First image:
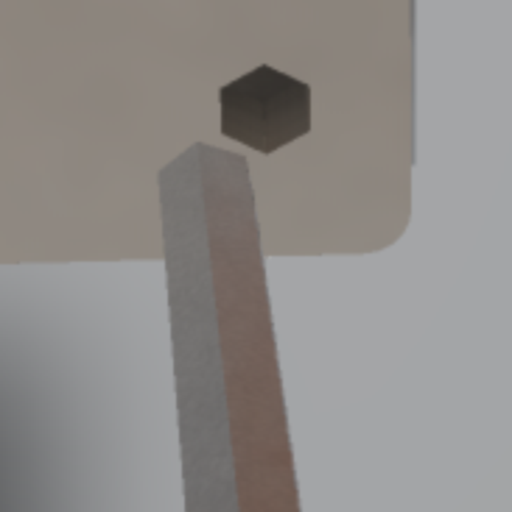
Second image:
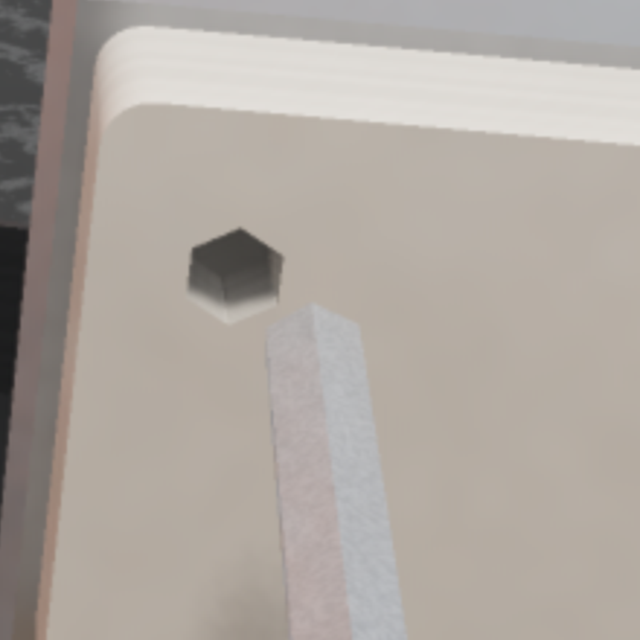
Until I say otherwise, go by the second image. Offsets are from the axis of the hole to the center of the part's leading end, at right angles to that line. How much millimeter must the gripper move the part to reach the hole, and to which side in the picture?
3 mm to the left
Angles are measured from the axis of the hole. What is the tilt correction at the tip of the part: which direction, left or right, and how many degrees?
Left, 2°
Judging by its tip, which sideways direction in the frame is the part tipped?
Right
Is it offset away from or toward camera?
Away
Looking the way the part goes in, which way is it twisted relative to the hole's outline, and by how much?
Counterclockwise, 8°
